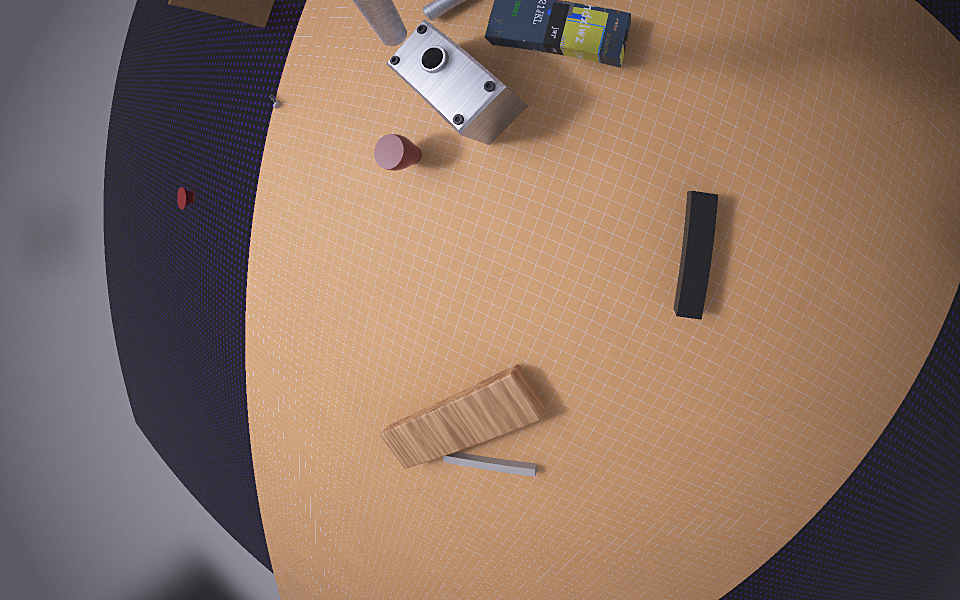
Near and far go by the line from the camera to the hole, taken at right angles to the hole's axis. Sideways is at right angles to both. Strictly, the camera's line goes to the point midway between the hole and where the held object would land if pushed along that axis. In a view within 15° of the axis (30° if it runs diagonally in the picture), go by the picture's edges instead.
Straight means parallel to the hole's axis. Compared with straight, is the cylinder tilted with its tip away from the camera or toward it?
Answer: It's tilted with its tip away from the camera.
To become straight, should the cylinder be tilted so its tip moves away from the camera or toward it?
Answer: It should be tilted so its tip moves toward the camera.
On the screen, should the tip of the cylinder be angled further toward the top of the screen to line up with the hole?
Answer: Yes
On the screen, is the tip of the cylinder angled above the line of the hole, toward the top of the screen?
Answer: No
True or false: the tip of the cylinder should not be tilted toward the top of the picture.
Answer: False
